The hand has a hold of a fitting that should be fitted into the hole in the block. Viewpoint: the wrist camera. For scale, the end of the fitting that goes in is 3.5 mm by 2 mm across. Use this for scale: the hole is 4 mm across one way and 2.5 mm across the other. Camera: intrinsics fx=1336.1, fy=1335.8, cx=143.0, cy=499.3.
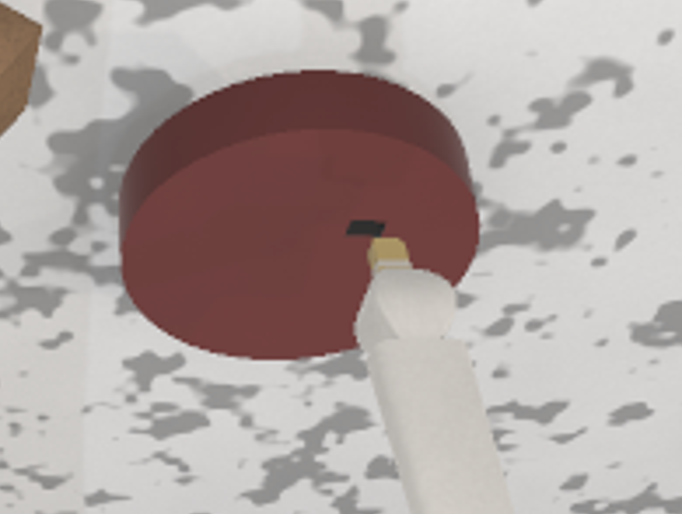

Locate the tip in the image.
[384, 243]

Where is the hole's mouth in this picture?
[366, 228]

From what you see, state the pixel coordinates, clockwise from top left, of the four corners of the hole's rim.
[351, 220], [386, 222], [380, 236], [346, 234]

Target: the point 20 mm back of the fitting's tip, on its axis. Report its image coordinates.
[426, 390]

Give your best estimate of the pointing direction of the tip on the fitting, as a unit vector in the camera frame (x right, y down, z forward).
[-0.12, -0.84, 0.53]

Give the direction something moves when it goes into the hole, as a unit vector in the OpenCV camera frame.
[-0.04, -0.88, 0.48]

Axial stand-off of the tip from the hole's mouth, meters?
0.0068 m

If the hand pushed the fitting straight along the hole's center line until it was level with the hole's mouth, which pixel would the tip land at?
[376, 194]

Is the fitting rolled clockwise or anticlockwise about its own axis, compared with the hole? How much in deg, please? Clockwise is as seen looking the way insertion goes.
Unclear from this view: probably between 36.0° clockwise and 5.0° anticlockwise. I'd look again from closer, or from another side.

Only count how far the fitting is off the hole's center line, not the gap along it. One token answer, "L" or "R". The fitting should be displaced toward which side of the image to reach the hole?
L

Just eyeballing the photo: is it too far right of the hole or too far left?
It's too far right.

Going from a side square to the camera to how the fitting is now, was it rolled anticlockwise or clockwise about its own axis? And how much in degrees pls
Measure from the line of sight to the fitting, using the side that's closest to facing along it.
Hard to tell from this view: somewhere between 33.0° clockwise and 9.0° anticlockwise. A closer look or another angle would help.

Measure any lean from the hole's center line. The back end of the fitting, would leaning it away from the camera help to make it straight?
Yes

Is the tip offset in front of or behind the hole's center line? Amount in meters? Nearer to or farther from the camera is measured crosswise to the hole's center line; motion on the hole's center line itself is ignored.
0.0054 m in front

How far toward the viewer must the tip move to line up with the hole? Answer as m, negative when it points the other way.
-0.0054

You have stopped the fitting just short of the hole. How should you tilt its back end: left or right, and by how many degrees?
Left, 5.4°

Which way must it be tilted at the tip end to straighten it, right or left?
right
